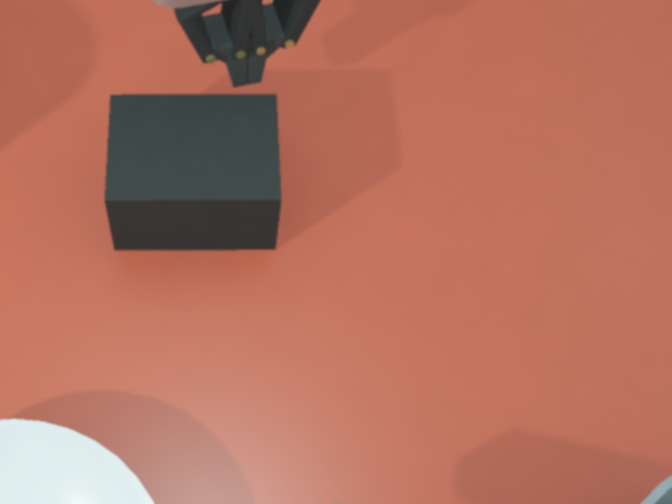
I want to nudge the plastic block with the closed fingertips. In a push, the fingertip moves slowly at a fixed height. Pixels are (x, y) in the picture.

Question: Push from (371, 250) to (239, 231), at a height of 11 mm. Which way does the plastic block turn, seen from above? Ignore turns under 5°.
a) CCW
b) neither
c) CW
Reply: c
